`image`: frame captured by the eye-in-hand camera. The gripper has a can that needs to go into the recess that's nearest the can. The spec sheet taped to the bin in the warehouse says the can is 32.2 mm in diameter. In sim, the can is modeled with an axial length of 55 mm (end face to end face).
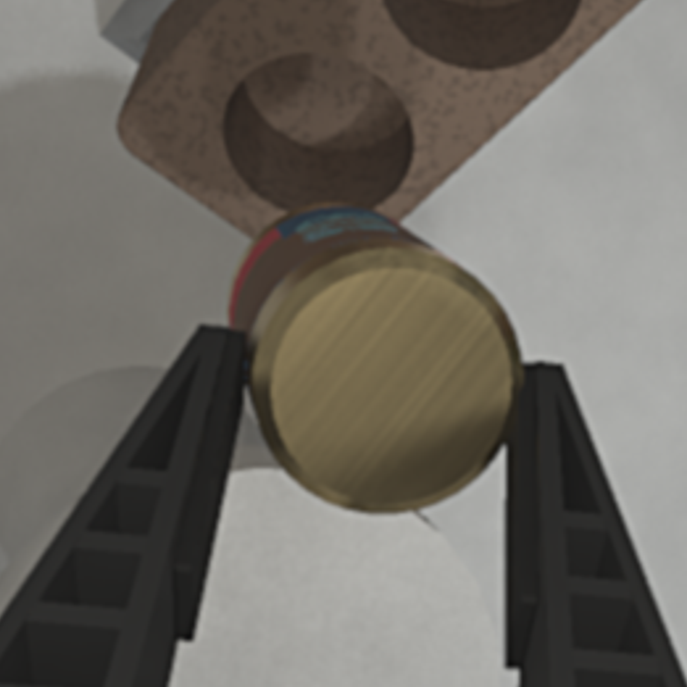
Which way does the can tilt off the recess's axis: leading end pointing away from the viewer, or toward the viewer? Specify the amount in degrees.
30° away
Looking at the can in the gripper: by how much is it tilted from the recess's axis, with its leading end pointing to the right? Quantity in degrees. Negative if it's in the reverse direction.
-8
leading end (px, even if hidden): (333, 306)
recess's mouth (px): (318, 139)
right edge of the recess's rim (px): (413, 158)
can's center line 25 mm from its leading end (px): (357, 338)
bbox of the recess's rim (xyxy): [222, 53, 414, 218]
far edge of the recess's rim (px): (306, 217)
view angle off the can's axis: 12°
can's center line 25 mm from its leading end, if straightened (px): (316, 416)
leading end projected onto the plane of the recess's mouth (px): (358, 145)
